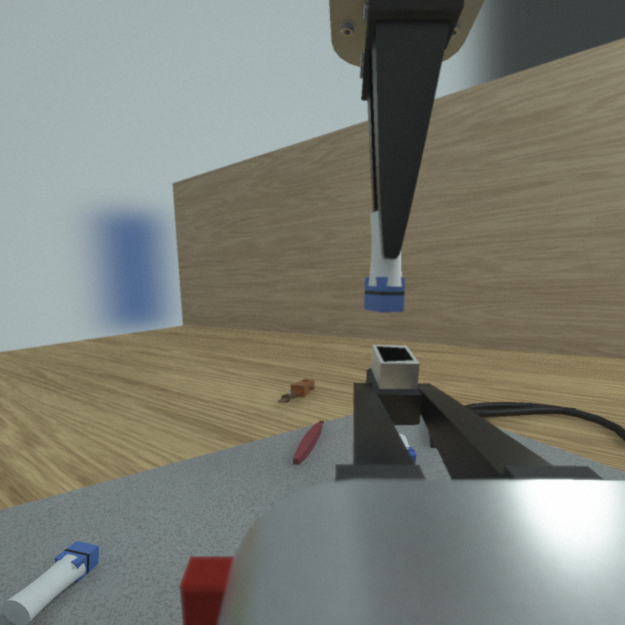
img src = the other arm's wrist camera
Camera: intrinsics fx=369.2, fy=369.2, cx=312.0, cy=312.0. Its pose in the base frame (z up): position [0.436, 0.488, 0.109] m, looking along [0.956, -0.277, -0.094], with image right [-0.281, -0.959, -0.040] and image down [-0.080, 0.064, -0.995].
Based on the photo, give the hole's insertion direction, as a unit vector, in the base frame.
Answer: [0.18, 0.00, -0.98]
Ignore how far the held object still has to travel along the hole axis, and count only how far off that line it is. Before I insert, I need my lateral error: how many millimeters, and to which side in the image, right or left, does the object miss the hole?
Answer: 4.7 mm, left
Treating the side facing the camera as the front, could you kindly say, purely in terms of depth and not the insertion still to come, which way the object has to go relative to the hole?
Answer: Toward the back
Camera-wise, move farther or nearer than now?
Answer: Farther
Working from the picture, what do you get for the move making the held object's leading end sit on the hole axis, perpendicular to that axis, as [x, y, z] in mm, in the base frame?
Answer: [1.1, -6.0, 0.2]
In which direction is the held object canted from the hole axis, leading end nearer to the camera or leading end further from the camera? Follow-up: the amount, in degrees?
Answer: 10° nearer
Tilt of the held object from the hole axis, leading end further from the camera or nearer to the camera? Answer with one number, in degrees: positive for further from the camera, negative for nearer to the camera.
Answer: -10
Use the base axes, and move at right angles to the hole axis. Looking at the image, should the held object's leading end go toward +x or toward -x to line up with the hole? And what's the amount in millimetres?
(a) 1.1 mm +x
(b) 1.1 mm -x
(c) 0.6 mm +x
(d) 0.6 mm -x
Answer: a
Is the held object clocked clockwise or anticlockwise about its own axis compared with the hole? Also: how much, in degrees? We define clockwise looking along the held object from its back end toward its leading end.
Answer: 14° anticlockwise
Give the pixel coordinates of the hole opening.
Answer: x=394, y=353
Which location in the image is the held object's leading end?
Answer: x=384, y=310
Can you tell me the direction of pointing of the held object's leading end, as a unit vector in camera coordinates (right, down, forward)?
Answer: [-0.02, 1.00, 0.08]
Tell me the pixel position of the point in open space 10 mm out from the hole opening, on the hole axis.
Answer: x=396, y=327
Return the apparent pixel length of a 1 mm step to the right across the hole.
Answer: 2.8
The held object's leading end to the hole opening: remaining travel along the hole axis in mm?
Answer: 17.0 mm
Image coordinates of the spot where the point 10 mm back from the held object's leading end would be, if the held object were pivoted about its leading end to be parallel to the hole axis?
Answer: x=385, y=282
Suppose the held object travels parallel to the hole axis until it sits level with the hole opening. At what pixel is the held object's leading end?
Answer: x=381, y=356
